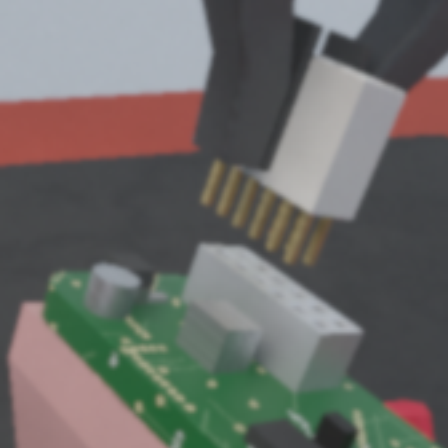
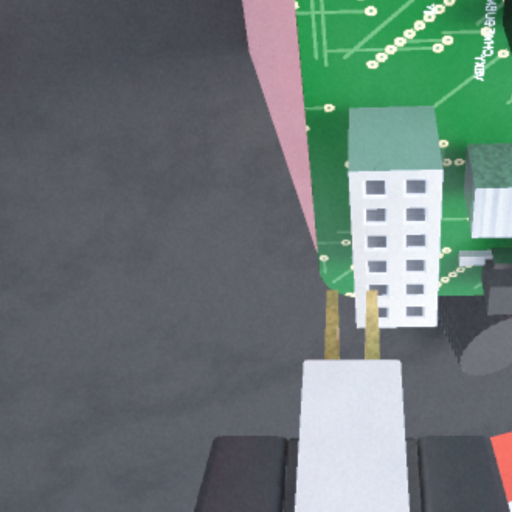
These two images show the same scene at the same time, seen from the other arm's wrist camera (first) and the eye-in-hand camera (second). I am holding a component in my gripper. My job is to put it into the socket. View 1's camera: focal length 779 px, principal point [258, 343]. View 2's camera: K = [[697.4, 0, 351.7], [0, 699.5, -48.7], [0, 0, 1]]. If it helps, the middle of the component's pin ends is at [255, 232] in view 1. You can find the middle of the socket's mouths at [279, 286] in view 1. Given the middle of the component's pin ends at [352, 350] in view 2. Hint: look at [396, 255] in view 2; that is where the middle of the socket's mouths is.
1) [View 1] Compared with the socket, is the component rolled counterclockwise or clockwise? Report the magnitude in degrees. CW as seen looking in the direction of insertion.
Clockwise, 2 degrees

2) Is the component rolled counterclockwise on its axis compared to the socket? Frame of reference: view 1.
No

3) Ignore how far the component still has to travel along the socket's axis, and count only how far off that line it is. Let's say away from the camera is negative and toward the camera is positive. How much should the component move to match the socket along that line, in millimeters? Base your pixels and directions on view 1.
+15 mm

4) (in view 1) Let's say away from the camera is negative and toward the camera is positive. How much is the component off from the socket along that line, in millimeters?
-15 mm
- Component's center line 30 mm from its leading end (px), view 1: [315, 75]
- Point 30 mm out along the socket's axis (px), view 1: [347, 119]
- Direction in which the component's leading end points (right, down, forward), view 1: [-0.35, 0.86, 0.37]
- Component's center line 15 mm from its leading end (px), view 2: [352, 473]
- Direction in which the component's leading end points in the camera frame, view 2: [0.00, -0.50, 0.87]
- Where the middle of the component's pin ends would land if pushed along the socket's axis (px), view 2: [352, 325]
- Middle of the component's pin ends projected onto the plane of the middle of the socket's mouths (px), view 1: [248, 249]
